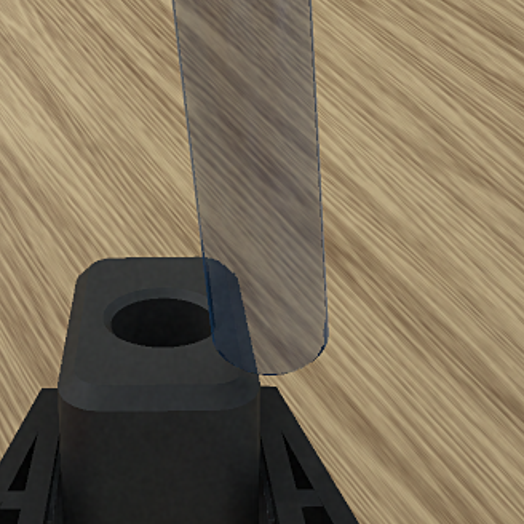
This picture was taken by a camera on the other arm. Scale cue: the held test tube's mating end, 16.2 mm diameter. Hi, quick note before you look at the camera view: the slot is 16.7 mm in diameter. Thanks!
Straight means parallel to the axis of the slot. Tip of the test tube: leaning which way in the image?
Right
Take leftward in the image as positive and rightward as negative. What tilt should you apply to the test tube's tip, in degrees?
5°
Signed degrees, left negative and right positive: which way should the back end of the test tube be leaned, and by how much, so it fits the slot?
+5°
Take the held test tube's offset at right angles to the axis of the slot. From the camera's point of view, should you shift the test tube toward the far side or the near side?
The far side
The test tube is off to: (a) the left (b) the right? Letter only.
b
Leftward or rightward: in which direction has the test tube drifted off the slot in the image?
Rightward
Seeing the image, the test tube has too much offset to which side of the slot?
The right
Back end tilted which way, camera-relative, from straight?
Toward the camera.
